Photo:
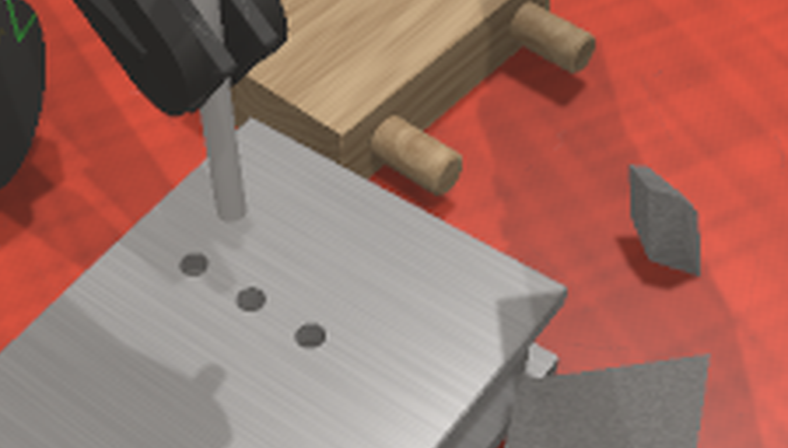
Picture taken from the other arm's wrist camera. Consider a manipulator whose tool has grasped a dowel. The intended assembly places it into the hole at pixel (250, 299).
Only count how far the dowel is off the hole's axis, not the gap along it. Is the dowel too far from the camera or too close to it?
Too close to the camera, by 4.4 mm.
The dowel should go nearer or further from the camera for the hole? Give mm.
Further, 4.4 mm.
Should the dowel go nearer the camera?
No
